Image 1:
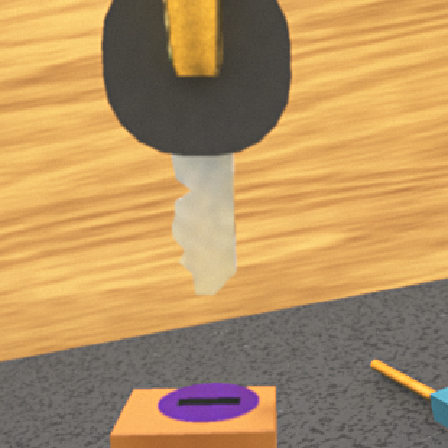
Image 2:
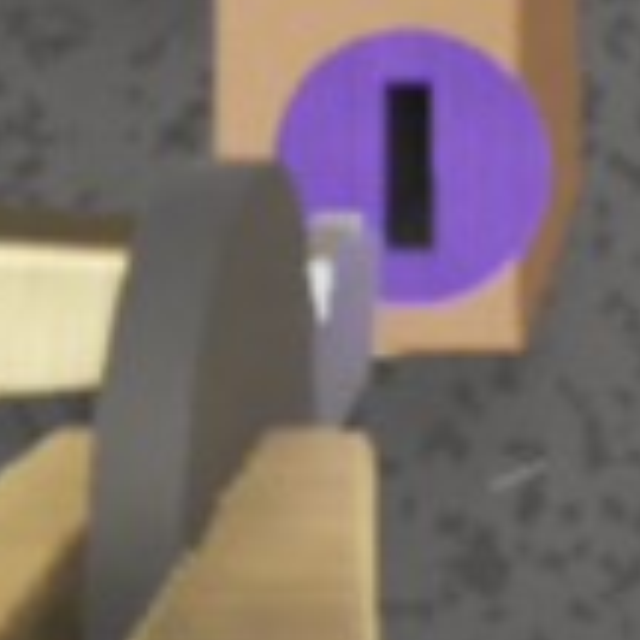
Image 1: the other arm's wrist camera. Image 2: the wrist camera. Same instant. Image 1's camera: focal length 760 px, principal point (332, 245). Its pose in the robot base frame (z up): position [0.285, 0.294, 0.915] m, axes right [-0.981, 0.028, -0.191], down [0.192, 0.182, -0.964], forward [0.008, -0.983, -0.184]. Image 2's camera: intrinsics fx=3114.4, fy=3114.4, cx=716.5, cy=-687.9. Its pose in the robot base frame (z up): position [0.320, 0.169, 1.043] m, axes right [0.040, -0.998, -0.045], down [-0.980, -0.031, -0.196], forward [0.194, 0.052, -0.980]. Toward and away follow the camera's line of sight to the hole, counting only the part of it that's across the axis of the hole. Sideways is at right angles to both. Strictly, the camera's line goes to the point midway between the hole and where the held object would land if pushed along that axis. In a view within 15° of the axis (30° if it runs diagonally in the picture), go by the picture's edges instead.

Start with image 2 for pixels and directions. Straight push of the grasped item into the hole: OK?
Yes. It's lined up and straight, so push it straight in.
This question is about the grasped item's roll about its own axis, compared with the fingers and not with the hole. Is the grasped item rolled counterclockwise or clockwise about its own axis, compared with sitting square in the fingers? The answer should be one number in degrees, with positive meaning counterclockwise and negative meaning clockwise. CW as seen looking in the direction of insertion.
0
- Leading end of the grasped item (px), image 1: (205, 292)
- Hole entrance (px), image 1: (209, 401)
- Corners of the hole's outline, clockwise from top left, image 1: (178, 399), (240, 397), (239, 404), (176, 406)
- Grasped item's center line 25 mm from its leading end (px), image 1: (200, 109)
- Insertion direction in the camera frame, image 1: [0.00, 0.98, 0.18]
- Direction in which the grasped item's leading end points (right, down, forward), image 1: [0.00, 0.98, 0.18]
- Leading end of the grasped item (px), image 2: (356, 258)
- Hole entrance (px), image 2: (408, 166)
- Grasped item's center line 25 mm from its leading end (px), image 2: (246, 452)
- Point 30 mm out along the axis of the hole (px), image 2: (299, 358)
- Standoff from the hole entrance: 16.0 mm
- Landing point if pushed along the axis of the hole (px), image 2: (408, 166)
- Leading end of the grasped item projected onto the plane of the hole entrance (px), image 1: (209, 401)
